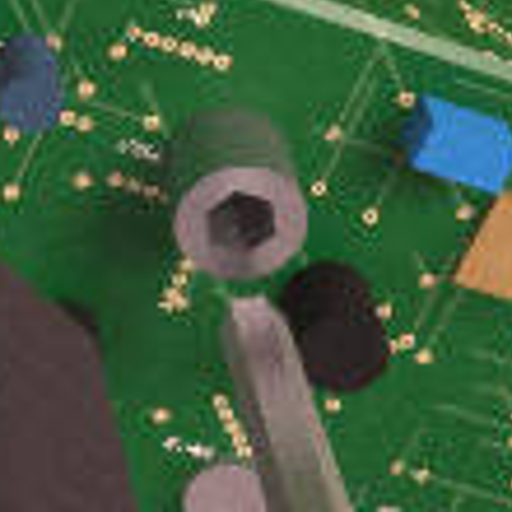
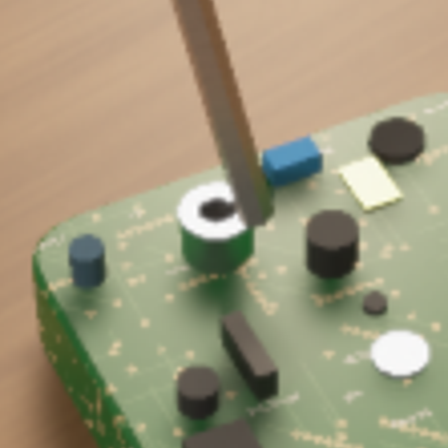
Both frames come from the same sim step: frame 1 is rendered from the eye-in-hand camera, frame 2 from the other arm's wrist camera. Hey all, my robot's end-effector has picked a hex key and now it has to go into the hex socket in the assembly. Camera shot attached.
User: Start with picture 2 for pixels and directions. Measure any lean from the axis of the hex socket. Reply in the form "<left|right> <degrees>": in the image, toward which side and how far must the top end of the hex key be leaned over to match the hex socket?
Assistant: right 13
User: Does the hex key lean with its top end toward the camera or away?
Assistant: away
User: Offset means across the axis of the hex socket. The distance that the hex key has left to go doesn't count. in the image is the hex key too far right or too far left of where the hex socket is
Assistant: too far right
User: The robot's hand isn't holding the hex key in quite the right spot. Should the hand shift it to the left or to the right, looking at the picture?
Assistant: It should shift it to the left.
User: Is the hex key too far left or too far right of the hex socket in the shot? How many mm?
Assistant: Right, 5.0 mm
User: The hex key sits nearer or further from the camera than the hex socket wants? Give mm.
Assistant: Nearer, 4.1 mm.
